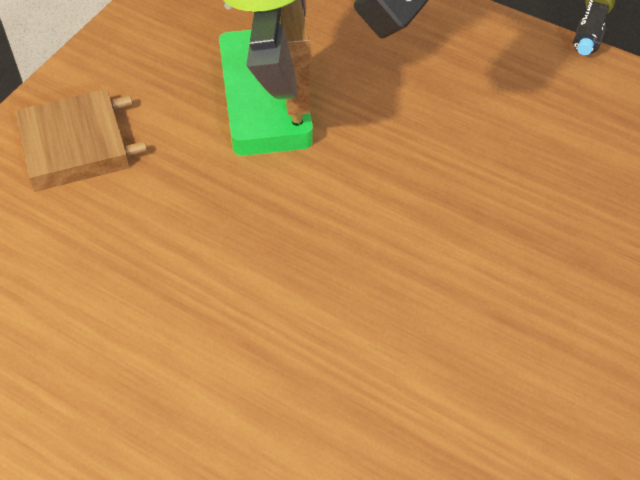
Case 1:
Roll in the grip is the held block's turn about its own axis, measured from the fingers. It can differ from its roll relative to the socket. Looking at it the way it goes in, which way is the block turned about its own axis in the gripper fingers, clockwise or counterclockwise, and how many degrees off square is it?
12° counterclockwise

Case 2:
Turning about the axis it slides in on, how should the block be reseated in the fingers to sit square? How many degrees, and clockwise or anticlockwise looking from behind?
12 degrees clockwise
